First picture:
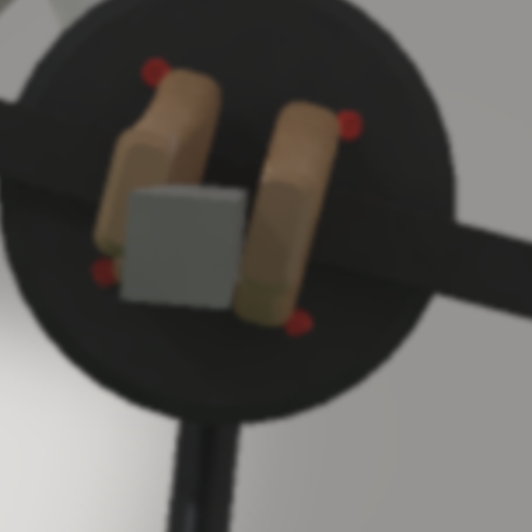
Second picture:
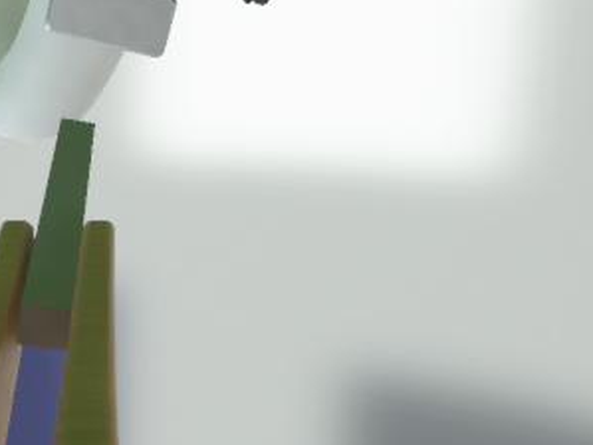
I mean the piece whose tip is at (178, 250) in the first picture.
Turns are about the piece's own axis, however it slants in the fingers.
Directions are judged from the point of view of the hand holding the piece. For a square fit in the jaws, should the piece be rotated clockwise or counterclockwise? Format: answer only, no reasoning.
Counterclockwise
